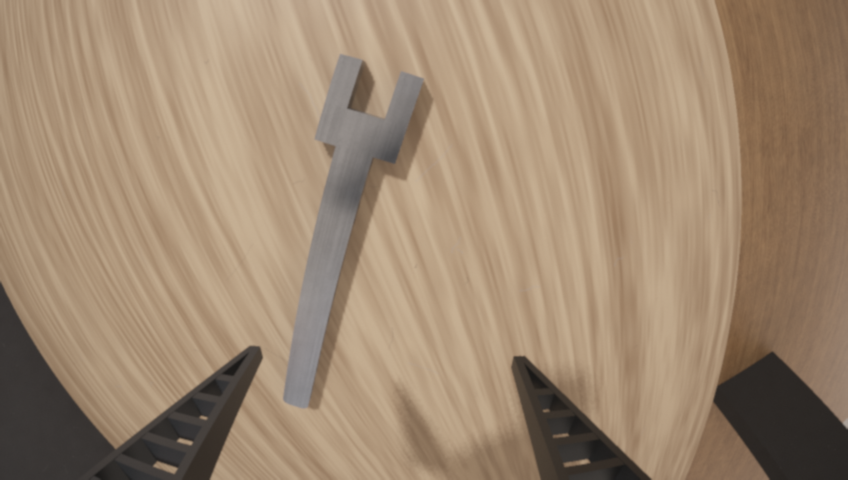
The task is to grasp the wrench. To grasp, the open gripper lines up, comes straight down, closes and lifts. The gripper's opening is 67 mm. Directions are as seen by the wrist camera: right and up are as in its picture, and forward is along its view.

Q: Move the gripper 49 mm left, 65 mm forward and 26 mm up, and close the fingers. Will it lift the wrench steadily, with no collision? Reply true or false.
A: true

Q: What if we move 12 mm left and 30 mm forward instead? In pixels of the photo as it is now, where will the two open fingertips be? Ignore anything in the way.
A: [266, 325] and [457, 334]

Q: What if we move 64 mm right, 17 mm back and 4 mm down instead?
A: [518, 400] and [732, 367]
